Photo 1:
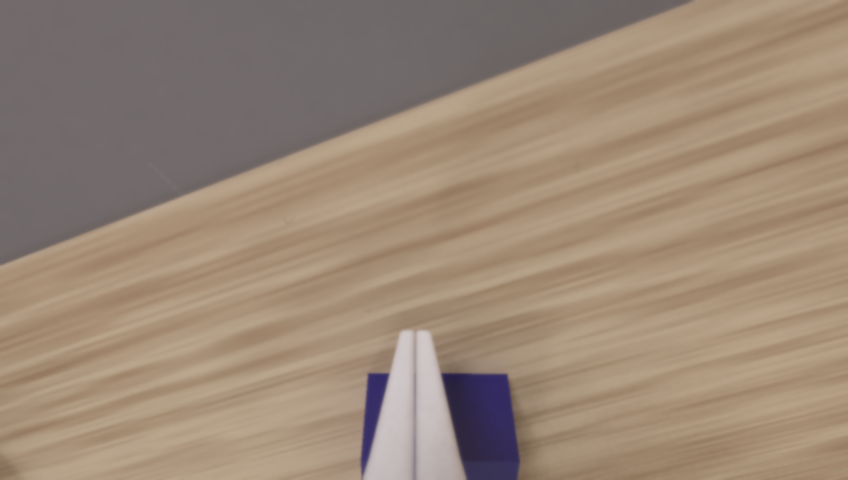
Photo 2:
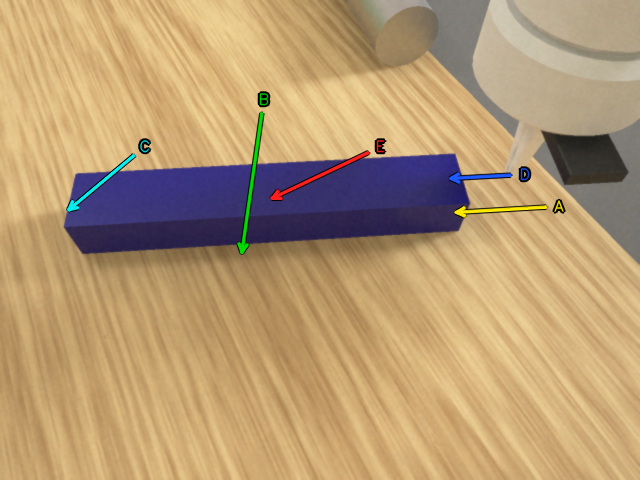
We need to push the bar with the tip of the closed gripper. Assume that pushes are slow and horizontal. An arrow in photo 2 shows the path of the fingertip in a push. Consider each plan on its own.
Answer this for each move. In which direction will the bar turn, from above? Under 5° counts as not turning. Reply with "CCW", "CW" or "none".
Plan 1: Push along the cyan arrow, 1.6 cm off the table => CCW
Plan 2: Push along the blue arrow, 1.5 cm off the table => none
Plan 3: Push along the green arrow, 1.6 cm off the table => CCW
